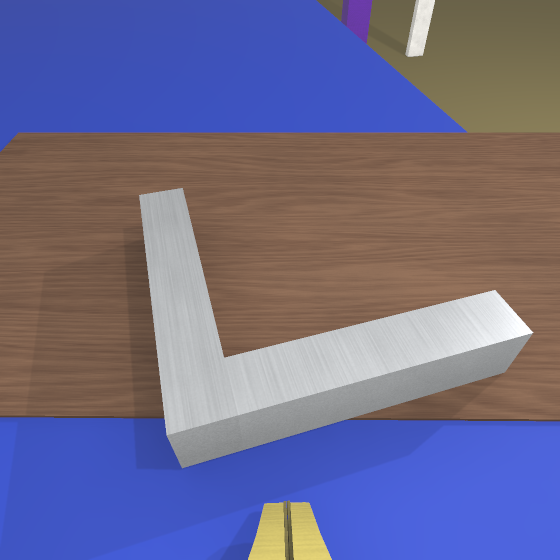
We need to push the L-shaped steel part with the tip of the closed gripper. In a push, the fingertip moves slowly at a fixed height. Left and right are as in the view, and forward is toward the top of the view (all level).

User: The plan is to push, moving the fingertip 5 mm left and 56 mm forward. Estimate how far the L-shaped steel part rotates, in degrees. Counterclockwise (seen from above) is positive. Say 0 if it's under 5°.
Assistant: 0
